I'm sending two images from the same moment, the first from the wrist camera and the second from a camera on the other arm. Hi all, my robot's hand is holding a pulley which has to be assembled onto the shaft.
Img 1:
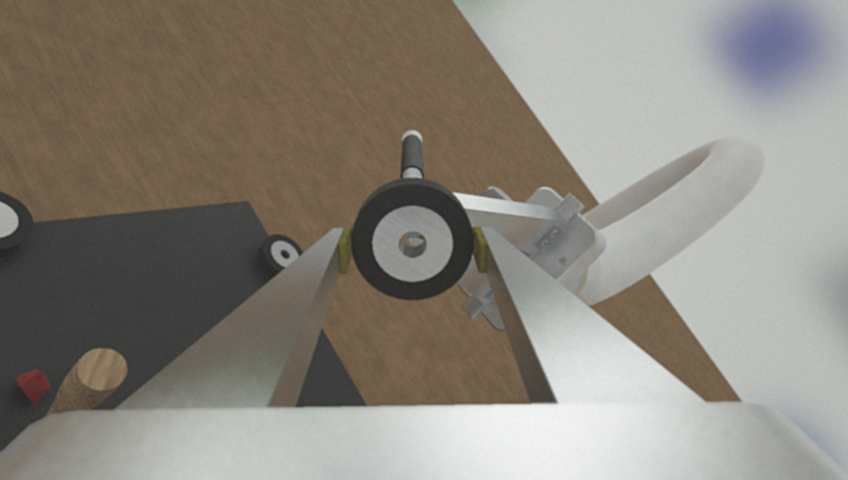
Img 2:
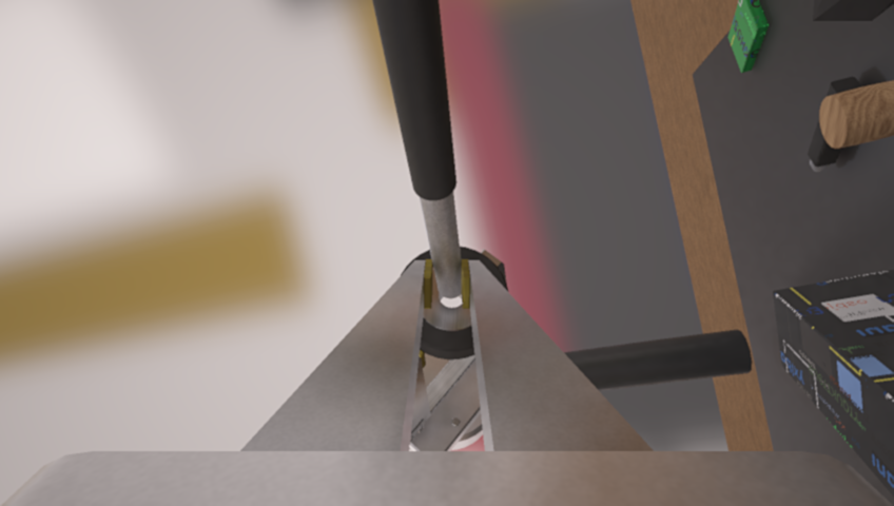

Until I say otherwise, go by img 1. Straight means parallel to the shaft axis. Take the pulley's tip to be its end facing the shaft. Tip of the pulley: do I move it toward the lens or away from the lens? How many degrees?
Toward the lens, 6°
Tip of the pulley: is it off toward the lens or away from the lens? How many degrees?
Away from the lens, 6°
